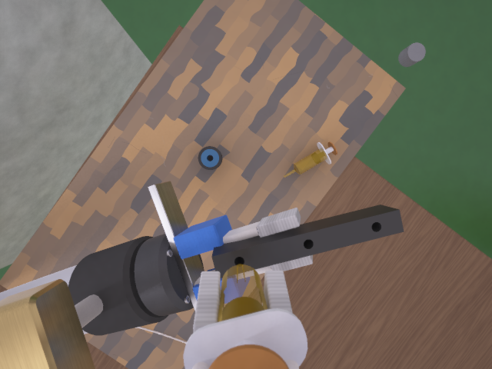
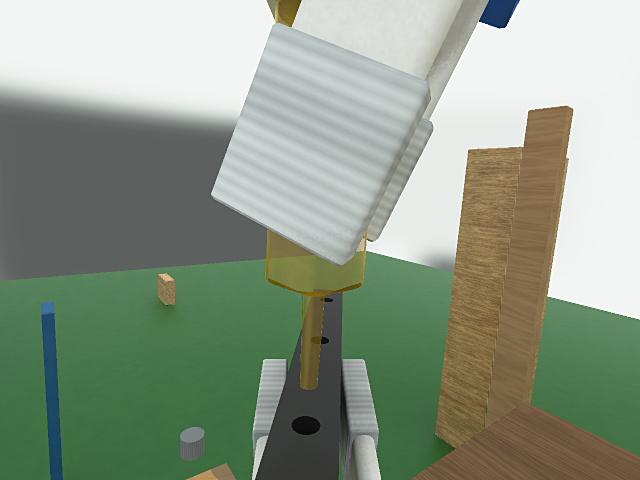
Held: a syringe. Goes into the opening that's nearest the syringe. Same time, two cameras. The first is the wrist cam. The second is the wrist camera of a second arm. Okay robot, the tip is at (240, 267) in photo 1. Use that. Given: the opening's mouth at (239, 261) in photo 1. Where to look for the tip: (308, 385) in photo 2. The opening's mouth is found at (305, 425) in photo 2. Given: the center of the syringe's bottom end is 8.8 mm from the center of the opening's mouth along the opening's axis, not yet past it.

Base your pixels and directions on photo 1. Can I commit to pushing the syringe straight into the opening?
Yes. It's lined up and straight, so push it straight in.
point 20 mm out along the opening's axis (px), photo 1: (240, 274)
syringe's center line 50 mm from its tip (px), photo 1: (243, 314)
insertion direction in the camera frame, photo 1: [-0.05, -0.06, 1.00]
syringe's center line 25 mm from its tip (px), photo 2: (315, 264)
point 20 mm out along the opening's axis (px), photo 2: (311, 332)
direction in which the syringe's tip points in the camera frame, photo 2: [-0.06, 0.99, 0.15]
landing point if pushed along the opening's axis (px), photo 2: (306, 424)
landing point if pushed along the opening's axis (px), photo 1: (239, 261)
